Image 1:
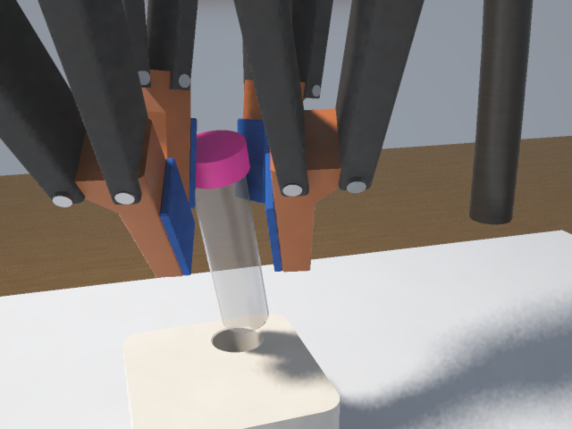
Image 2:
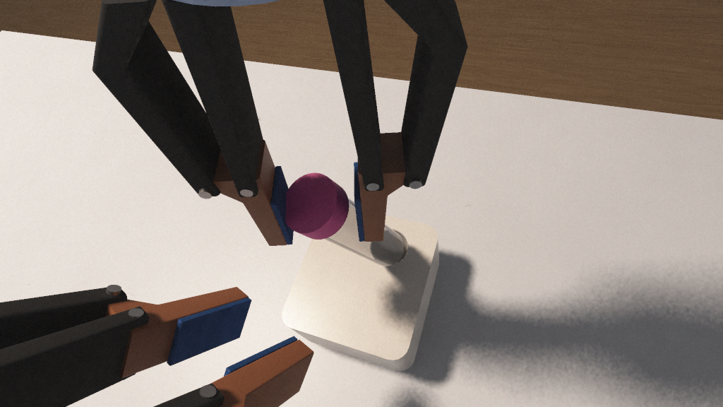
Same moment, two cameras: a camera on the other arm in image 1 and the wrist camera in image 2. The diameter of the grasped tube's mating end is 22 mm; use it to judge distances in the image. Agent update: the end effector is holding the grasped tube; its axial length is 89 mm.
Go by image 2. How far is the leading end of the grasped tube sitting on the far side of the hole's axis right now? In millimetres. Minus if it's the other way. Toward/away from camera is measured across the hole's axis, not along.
-7.3
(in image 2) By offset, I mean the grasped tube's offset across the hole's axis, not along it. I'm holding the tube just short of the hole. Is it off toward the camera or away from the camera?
It's off toward the camera.
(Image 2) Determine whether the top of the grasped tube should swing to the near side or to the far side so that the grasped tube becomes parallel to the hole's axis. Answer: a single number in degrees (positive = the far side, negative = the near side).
5
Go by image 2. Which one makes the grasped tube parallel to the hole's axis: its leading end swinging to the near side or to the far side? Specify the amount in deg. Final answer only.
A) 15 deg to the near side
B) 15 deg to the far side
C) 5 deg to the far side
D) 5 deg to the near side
D
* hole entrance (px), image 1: x=237, y=338
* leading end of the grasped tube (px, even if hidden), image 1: x=245, y=317
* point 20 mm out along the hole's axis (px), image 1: x=236, y=300
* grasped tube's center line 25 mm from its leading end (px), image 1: x=237, y=275
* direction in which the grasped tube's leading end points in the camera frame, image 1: [0.11, 0.82, 0.56]
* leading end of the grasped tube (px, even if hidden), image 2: x=387, y=248
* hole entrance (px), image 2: x=389, y=246
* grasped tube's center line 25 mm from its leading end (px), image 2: x=370, y=238
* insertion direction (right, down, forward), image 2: [0.18, 0.49, 0.85]
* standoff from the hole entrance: 14.3 mm
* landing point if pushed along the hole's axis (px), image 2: x=390, y=257
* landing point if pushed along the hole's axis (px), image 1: x=246, y=344
